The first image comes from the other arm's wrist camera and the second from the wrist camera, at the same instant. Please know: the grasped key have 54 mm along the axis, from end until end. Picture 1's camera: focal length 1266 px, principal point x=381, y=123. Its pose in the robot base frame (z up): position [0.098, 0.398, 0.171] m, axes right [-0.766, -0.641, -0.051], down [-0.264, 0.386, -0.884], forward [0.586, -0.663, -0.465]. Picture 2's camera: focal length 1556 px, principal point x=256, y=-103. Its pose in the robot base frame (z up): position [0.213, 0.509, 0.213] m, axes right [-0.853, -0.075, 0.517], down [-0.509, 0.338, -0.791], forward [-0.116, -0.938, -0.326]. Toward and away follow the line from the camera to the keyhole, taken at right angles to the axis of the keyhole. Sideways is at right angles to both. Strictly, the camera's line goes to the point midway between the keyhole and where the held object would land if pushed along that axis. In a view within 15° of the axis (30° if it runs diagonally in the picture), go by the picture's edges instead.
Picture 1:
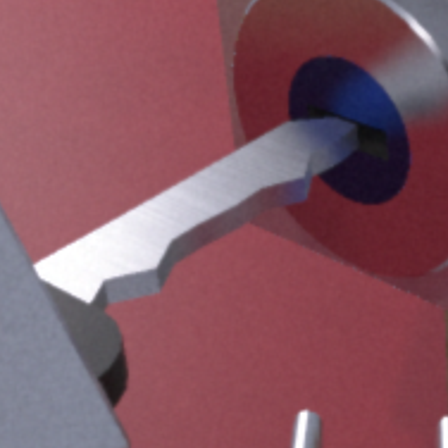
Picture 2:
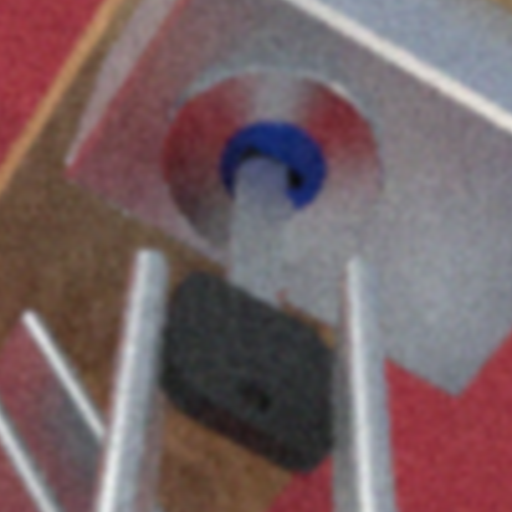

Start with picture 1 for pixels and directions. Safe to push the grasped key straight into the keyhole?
Yes. It's lined up and straight, so guide it straight in.
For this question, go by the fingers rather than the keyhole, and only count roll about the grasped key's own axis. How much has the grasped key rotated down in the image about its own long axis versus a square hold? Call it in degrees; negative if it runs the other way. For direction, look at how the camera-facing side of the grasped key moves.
29
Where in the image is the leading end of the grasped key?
x=346, y=132
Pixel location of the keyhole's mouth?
x=347, y=131
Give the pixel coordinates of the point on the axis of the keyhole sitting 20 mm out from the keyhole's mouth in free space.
x=183, y=228
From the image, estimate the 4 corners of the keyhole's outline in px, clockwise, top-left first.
x=307, y=103, x=386, y=130, x=388, y=160, x=310, y=132
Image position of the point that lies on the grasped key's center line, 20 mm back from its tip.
x=183, y=231
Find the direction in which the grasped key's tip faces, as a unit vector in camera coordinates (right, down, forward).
[0.63, -0.39, 0.67]
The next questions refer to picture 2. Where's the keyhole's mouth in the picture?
x=272, y=168
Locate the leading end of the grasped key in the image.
x=273, y=169
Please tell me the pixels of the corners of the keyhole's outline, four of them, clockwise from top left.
x=248, y=142, x=308, y=177, x=296, y=193, x=237, y=159
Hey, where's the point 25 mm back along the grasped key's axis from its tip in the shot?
x=261, y=275
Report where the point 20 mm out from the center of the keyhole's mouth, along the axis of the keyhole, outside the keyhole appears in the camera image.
x=262, y=249
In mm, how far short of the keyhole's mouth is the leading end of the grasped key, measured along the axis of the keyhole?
0 mm
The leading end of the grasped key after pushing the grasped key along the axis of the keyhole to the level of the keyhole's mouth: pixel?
x=273, y=168
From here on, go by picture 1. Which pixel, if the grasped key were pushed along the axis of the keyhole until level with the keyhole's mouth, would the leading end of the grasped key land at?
x=348, y=131
